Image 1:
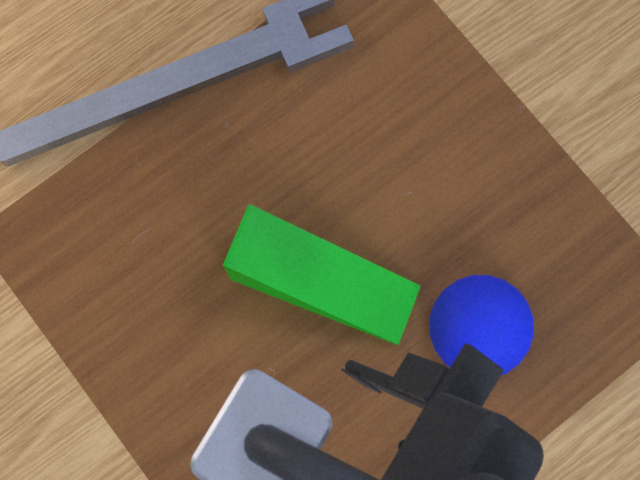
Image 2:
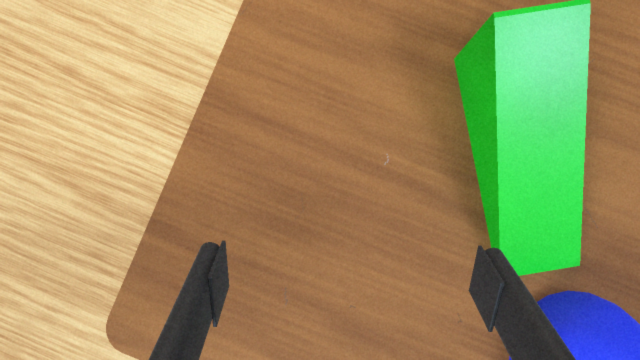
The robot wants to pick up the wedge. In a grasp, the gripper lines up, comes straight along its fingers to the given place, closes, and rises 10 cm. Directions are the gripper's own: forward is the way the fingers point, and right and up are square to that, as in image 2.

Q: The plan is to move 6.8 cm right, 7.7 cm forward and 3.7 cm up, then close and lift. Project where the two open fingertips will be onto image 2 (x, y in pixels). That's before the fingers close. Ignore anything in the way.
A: (420, 85) and (588, 89)

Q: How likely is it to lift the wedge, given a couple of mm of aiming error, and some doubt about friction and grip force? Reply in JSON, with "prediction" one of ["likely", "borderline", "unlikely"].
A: {"prediction": "likely"}

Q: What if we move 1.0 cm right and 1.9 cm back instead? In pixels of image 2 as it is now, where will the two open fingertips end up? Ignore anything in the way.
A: (253, 311) and (539, 316)

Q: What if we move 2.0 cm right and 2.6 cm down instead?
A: (297, 333) and (522, 337)

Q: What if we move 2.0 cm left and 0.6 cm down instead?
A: (160, 279) and (400, 283)
